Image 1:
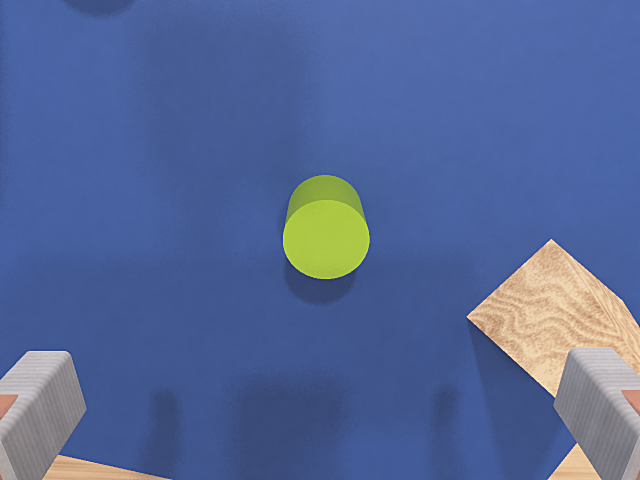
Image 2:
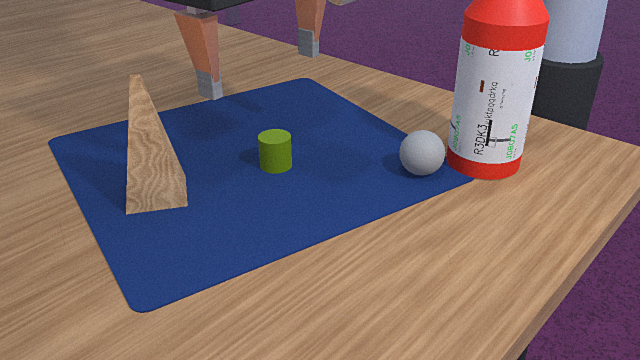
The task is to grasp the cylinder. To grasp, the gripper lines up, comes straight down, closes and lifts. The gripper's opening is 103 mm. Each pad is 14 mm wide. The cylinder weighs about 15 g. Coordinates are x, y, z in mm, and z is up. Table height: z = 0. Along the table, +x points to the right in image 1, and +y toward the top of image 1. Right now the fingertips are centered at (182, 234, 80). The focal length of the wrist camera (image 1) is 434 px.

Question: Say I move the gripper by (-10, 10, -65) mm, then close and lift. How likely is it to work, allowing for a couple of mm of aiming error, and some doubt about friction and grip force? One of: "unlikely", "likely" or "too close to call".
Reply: likely
